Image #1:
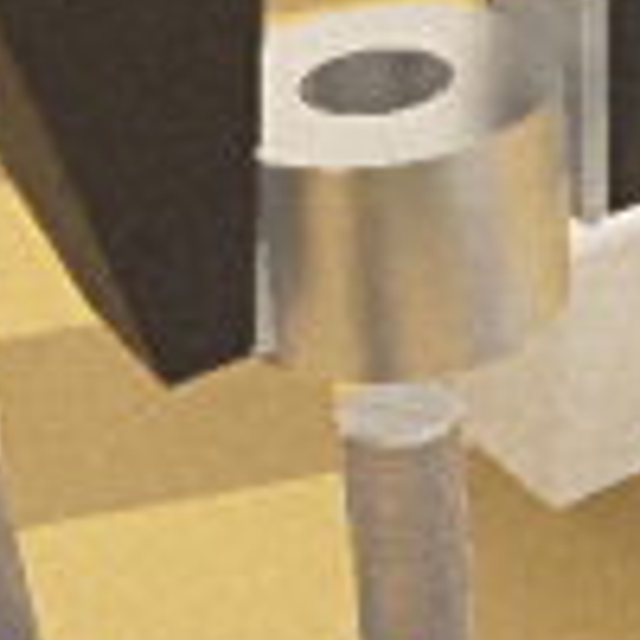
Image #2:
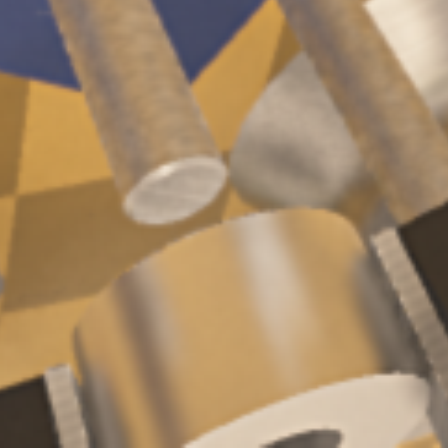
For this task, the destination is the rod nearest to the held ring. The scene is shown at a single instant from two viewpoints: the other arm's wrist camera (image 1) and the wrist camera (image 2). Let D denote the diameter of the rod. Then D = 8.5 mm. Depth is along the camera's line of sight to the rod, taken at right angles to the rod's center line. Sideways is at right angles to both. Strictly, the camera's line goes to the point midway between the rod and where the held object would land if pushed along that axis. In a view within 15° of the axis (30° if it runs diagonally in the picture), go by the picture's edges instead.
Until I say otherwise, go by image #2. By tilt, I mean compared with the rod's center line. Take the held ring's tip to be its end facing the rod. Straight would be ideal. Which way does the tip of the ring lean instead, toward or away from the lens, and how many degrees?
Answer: Away from the lens, 2.6°

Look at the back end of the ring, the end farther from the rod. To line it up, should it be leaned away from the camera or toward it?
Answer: Away
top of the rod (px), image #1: (397, 403)
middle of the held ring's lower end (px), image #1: (398, 293)
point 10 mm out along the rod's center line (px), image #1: (386, 277)
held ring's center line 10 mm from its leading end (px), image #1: (383, 153)
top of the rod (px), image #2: (178, 195)
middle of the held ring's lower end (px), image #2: (217, 300)
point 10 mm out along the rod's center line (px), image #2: (217, 297)
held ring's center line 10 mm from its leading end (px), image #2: (256, 408)
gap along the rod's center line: 9.5 mm
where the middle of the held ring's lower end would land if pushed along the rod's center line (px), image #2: (181, 204)
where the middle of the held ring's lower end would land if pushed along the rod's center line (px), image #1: (408, 413)
